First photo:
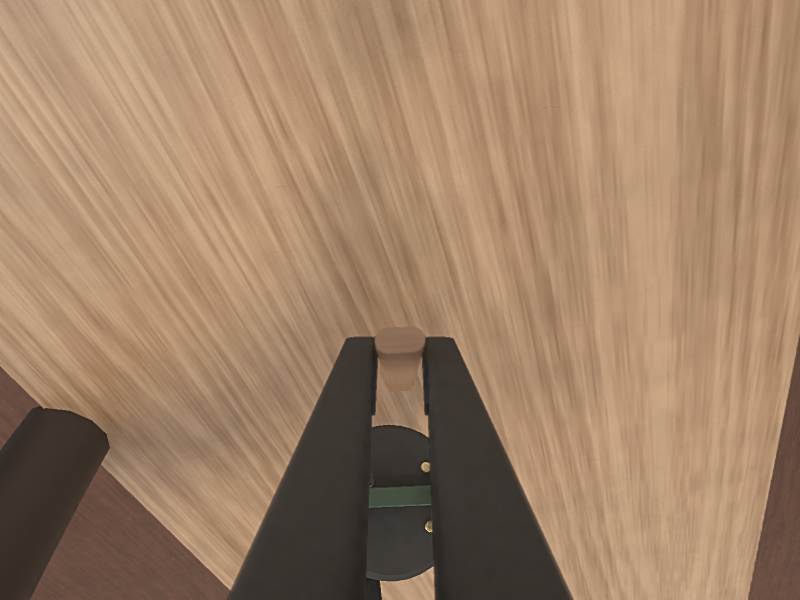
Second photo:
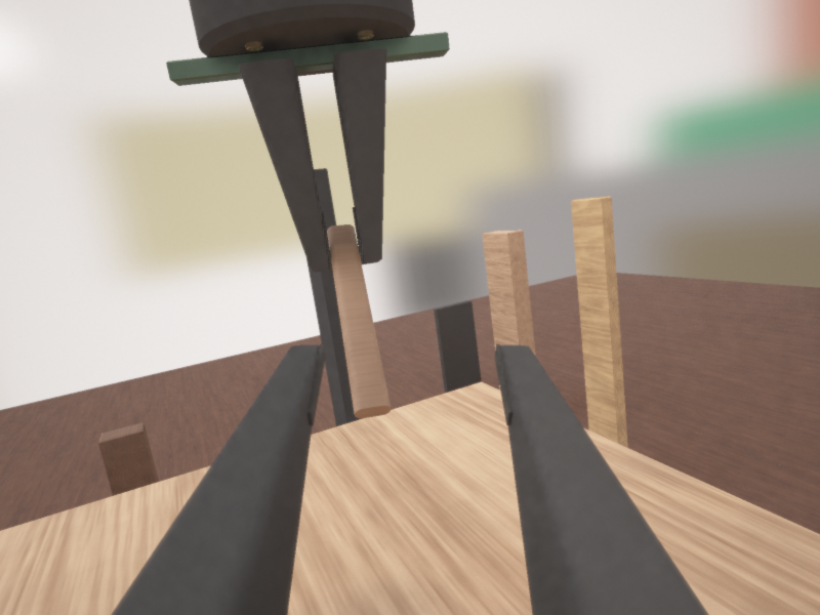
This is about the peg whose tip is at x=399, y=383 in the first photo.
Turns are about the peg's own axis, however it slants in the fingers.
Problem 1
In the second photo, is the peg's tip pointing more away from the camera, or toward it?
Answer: Toward
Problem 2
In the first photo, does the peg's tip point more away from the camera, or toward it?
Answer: Away
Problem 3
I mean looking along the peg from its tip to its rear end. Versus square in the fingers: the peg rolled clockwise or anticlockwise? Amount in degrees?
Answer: Clockwise, 3°
